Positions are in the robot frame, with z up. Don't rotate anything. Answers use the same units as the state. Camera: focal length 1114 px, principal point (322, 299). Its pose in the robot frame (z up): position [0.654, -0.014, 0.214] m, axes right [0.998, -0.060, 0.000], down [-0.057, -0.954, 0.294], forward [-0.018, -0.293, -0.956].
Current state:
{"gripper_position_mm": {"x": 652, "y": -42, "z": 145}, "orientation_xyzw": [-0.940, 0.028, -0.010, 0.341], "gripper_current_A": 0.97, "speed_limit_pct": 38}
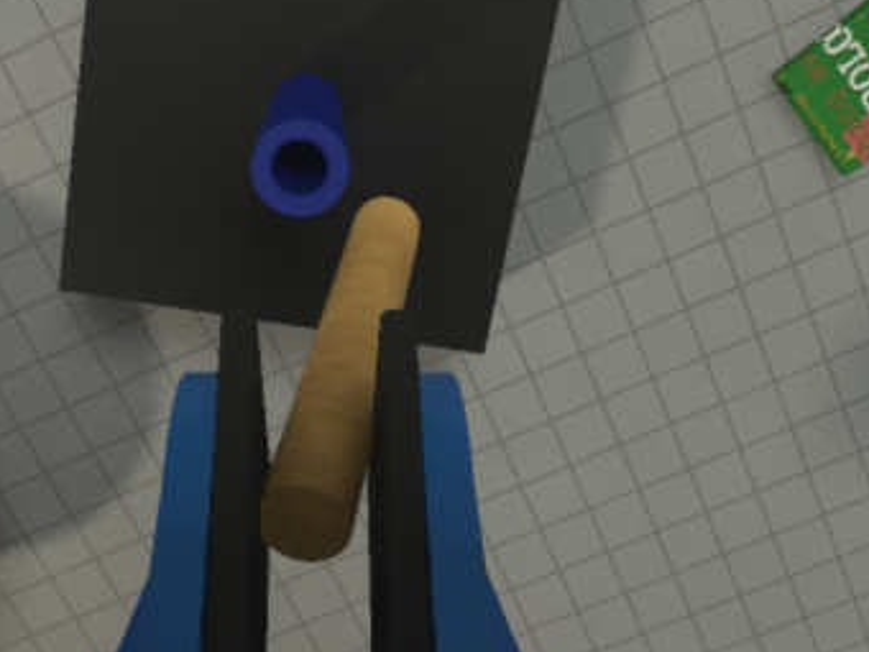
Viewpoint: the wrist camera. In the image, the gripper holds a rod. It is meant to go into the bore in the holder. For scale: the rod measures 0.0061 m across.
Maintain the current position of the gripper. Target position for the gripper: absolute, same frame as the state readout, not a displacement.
{"x": 652, "y": -42, "z": 145}
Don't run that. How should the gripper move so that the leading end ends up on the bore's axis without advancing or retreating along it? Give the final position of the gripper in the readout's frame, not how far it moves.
{"x": 643, "y": -41, "z": 145}
